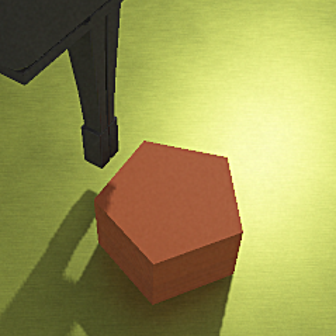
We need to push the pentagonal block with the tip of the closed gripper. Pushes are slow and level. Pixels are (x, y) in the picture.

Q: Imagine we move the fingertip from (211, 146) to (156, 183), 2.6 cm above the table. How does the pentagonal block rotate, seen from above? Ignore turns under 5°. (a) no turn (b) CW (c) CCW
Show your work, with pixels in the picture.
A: In the picture, it goes mostly left.
The center of mass is at (171, 218). Projected to the push's height, it's at (171, 209).
The push's line passes above the center of mass.
Pushing left, above the center of mass, turns it counterclockwise.
Answer: c
